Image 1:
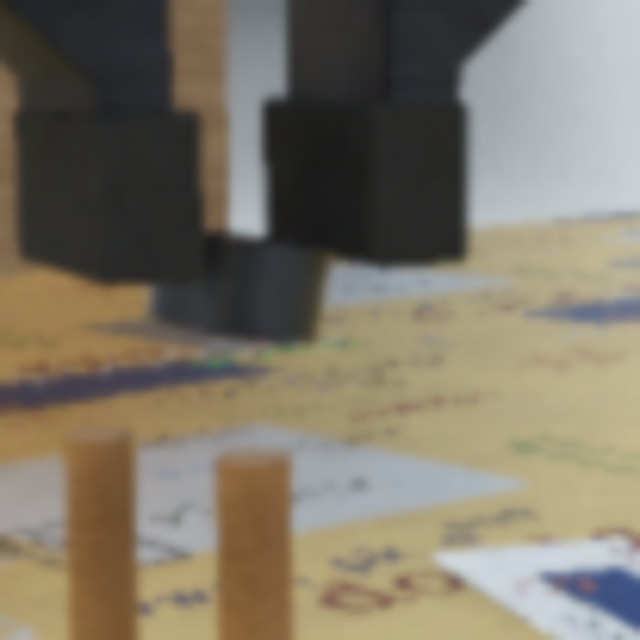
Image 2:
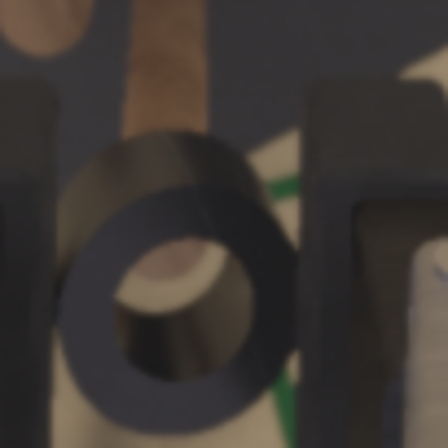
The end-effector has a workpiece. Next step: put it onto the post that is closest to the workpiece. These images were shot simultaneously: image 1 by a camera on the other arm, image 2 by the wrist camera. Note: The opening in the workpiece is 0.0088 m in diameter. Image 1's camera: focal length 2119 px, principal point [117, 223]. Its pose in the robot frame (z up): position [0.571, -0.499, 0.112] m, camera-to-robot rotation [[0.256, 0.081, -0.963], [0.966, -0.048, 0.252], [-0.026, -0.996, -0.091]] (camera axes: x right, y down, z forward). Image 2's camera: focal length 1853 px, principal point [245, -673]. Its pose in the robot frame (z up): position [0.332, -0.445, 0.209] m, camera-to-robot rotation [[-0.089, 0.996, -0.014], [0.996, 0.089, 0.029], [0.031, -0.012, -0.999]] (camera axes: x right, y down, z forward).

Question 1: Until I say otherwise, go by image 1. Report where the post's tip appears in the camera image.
[253, 457]
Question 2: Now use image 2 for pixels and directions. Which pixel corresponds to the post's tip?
[162, 235]
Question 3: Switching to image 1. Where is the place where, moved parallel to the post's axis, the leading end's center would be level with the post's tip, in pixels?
[234, 448]
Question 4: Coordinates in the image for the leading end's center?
[231, 330]
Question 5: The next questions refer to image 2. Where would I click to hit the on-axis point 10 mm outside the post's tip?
[160, 306]
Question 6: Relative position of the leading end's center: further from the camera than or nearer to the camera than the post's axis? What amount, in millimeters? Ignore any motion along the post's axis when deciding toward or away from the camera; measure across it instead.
4.4 mm nearer
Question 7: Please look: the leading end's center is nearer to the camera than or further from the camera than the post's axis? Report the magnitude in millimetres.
4.4 mm nearer
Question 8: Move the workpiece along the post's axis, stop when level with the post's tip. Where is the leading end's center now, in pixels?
[164, 173]
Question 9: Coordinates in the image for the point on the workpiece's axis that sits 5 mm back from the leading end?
[174, 282]
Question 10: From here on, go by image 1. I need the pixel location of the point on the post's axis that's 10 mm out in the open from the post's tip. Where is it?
[250, 344]
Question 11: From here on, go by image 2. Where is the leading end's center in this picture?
[162, 244]
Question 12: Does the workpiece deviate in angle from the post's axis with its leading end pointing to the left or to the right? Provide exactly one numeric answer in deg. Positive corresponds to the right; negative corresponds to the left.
-10.0
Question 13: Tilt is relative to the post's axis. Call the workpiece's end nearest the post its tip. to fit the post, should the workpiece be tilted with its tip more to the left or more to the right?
right
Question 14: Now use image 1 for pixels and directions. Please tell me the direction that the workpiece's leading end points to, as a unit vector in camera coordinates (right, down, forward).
[-0.14, 0.99, 0.04]
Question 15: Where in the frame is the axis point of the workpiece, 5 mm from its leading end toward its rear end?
[240, 275]
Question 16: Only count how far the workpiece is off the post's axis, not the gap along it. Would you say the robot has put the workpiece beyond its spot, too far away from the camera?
Yes
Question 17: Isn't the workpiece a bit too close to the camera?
No
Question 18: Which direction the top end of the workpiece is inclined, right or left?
It is inclined to the right.
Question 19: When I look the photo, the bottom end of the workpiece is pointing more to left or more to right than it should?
left
